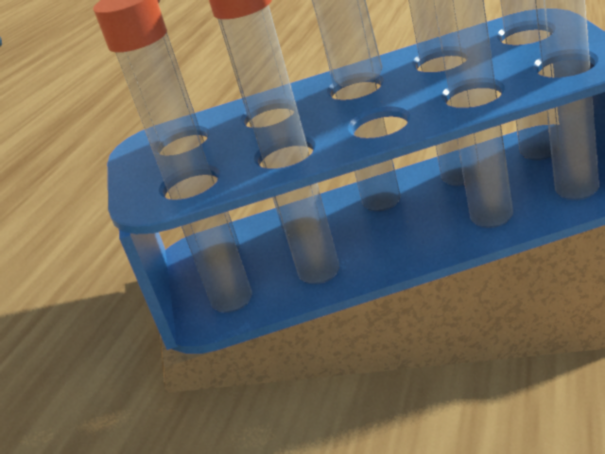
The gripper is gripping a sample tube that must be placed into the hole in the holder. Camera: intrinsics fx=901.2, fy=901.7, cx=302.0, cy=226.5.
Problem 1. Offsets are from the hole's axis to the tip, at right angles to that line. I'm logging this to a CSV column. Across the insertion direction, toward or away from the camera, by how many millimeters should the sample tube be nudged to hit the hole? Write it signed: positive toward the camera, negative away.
-7.8

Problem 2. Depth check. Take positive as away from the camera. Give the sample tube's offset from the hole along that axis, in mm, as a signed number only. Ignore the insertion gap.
-7.8

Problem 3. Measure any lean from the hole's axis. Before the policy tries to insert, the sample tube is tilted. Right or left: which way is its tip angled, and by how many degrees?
Right, 2 degrees

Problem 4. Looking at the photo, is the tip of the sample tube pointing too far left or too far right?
It's pointing too far right.

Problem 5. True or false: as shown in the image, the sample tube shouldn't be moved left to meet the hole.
True
